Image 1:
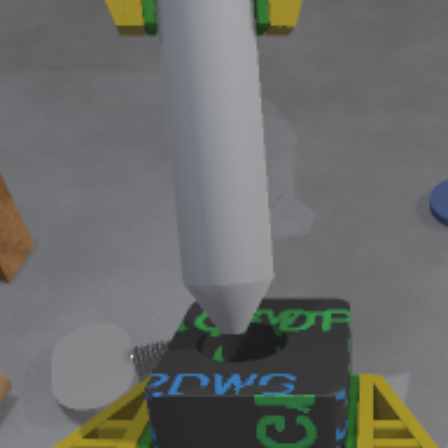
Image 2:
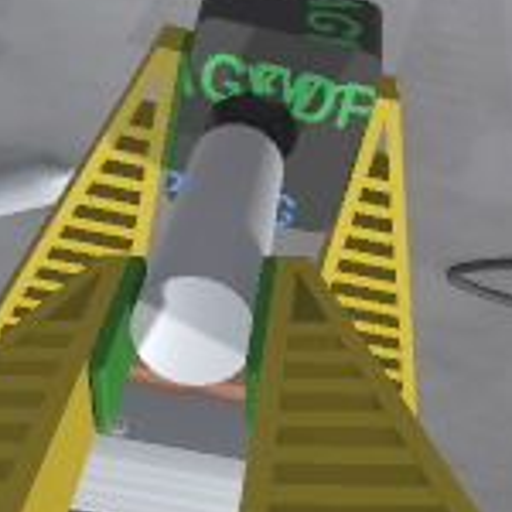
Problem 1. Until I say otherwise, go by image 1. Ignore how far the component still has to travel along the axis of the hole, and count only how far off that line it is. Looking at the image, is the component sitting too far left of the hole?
Yes
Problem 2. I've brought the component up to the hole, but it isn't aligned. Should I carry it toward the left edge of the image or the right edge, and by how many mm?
The right edge, 1.5 mm
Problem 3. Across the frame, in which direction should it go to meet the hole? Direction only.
right
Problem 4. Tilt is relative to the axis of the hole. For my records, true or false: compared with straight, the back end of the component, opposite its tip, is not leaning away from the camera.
False
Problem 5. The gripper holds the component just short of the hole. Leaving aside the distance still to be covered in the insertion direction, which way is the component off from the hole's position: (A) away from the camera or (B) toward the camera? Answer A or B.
B
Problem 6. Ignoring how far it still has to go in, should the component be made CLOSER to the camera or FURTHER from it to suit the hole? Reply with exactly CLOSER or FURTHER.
FURTHER
